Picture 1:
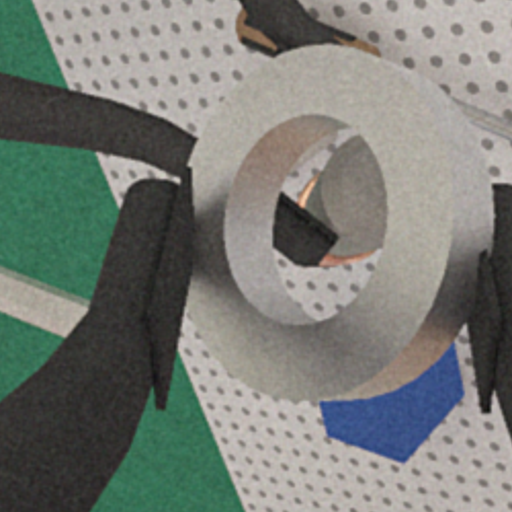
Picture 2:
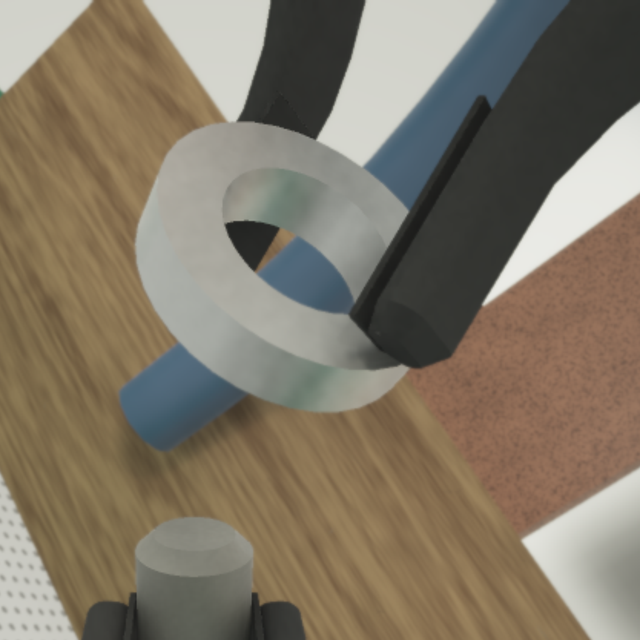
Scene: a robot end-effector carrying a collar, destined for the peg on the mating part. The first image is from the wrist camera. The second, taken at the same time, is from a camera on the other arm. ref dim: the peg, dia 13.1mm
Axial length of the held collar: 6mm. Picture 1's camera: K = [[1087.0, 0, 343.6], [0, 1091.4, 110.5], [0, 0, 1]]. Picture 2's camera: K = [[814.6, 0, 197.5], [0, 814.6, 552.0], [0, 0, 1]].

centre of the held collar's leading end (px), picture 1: (347, 225)
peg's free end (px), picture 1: (381, 187)
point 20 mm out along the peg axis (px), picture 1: (406, 169)
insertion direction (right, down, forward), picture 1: [-0.08, 0.15, 0.99]
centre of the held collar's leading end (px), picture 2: (278, 288)
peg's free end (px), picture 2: (194, 533)
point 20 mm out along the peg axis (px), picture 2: (195, 348)
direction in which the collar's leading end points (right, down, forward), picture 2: [-0.36, 0.43, 0.83]
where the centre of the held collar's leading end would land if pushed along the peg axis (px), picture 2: (267, 538)
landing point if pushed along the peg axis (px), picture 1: (328, 237)
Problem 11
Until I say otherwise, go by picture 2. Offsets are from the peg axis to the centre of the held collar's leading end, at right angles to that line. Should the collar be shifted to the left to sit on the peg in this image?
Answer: Yes
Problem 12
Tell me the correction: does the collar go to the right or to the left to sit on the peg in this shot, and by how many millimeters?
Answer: To the left, 8 millimeters
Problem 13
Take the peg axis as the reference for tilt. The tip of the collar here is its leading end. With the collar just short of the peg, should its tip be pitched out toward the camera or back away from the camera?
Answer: Out toward the camera
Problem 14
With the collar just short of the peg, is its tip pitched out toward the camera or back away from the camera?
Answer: Back away from the camera
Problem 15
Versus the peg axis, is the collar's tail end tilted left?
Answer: no
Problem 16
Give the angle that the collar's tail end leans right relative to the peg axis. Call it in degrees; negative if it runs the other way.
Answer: +22
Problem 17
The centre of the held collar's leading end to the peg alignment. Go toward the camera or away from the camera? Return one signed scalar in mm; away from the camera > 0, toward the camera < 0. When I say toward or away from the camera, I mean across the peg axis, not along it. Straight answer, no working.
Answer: +1
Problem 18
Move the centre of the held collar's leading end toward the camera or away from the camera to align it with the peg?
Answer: away
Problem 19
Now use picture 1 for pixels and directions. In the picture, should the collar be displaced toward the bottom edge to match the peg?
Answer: No
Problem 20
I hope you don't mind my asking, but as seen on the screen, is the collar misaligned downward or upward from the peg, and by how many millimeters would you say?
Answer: Downward, 5 mm
